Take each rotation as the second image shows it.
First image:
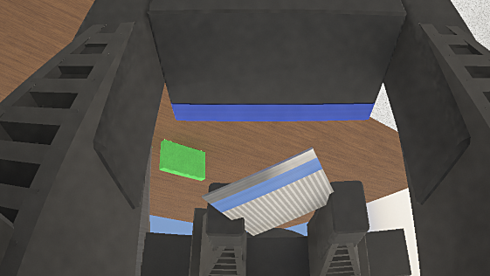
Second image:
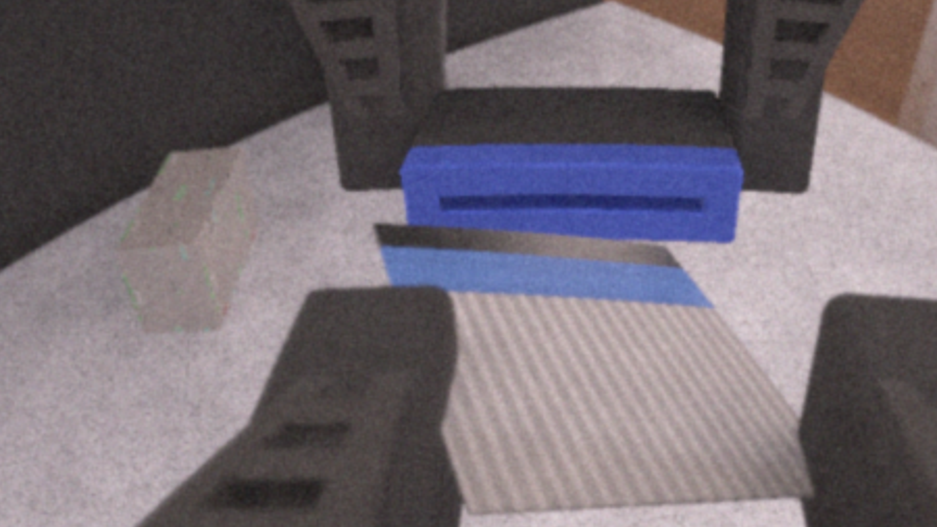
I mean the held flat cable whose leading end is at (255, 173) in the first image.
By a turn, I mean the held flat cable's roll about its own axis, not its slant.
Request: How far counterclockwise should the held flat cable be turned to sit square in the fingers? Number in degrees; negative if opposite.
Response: 17
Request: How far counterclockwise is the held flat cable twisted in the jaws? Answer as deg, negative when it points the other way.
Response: -17
